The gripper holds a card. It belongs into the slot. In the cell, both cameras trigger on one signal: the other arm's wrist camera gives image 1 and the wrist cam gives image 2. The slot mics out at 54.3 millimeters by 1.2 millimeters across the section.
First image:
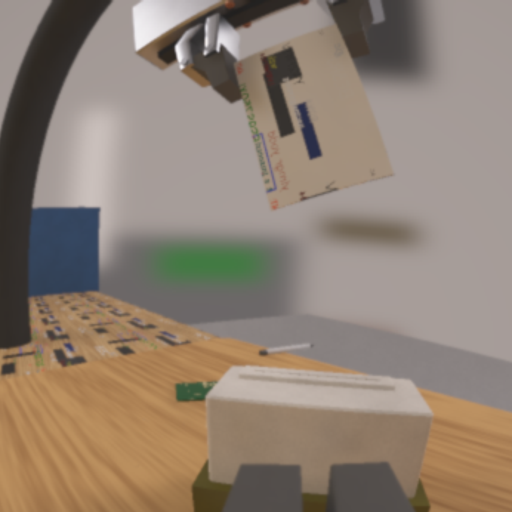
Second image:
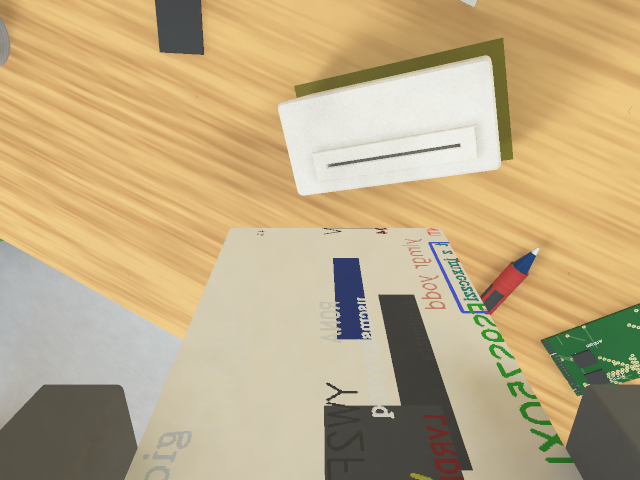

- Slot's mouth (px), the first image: [317, 375]
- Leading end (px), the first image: [330, 192]
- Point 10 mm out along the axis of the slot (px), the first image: [319, 352]
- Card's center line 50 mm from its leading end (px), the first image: [301, 95]
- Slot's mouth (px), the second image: [390, 156]
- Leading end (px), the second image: [335, 229]
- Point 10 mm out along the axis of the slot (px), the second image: [385, 161]
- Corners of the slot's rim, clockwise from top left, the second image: [329, 164], [457, 144], [457, 147], [330, 167]
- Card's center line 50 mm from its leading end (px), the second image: [344, 358]
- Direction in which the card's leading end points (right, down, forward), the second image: [0.00, -0.44, 0.90]
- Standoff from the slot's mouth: 77 mm
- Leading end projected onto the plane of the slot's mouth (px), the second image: [390, 161]
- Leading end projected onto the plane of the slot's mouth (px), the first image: [318, 373]
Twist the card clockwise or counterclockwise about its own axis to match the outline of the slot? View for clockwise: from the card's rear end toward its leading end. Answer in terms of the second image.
Counterclockwise
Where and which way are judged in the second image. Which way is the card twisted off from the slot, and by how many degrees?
Clockwise, 13.5°
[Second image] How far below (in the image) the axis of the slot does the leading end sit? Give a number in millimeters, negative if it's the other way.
2
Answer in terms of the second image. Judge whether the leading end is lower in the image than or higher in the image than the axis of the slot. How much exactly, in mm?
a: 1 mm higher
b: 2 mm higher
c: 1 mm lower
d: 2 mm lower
d
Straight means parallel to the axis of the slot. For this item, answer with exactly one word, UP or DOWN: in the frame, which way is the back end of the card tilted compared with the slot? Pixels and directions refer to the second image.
DOWN
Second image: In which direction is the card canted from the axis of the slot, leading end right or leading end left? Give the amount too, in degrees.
Left, 18.3°
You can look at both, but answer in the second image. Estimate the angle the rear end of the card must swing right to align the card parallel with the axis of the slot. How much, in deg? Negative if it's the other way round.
-18.3
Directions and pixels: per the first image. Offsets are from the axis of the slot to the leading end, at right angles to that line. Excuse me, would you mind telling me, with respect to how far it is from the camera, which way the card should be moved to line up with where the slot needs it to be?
Nearer the camera
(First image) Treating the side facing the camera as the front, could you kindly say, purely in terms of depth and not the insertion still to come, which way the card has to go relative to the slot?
Toward the front
